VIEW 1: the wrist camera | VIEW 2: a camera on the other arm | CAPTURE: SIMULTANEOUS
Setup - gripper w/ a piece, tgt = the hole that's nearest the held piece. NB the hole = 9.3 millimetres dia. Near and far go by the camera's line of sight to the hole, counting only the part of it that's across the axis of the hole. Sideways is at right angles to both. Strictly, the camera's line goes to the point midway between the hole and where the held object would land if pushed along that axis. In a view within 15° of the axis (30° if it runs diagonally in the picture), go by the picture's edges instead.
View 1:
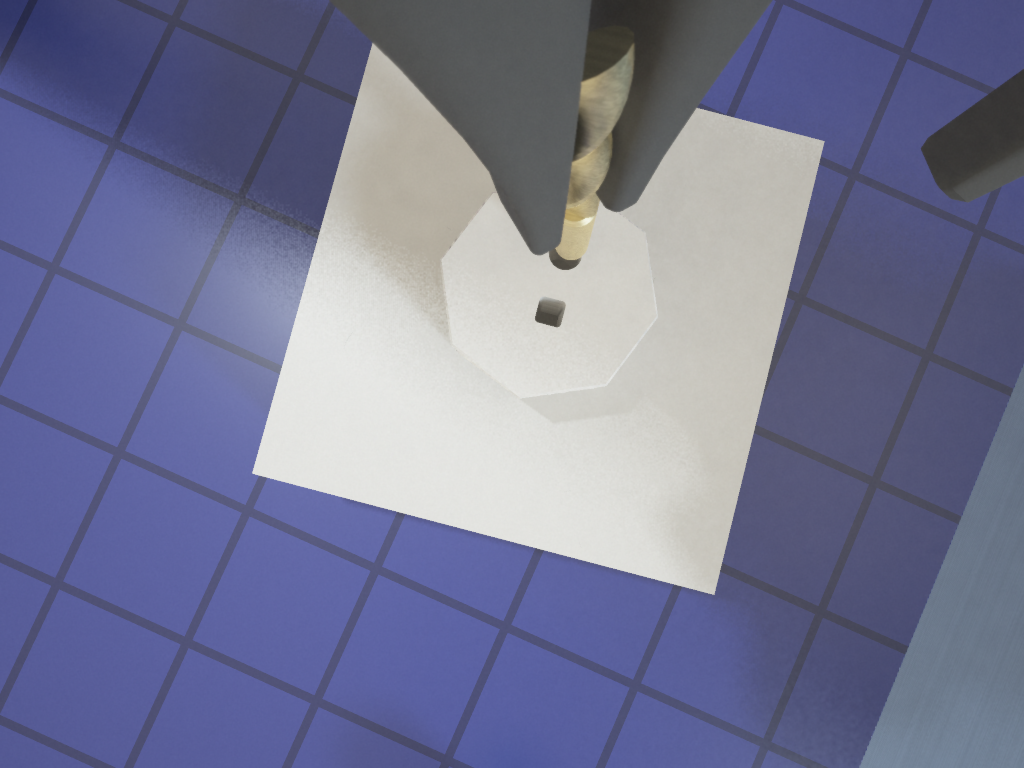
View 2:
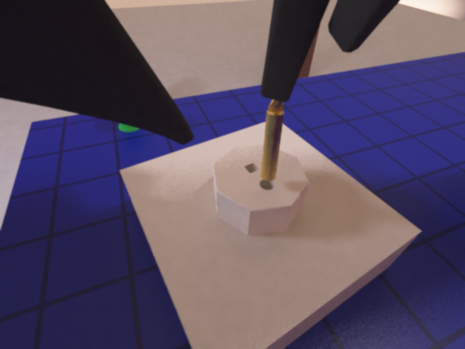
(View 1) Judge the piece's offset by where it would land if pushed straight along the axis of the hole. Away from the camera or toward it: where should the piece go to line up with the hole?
Toward it
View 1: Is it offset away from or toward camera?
Away
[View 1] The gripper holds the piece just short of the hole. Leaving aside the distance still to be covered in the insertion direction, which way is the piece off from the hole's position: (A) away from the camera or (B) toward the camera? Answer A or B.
A
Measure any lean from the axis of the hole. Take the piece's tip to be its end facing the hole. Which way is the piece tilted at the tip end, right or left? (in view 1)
Right
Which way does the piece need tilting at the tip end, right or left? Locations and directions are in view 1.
Left
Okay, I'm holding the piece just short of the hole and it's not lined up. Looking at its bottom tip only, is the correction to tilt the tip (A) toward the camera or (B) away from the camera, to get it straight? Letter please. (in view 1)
A
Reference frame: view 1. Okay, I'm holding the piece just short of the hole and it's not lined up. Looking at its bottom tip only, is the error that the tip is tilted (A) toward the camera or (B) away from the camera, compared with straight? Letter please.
B
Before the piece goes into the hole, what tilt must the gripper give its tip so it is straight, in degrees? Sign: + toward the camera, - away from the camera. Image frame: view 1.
+8°
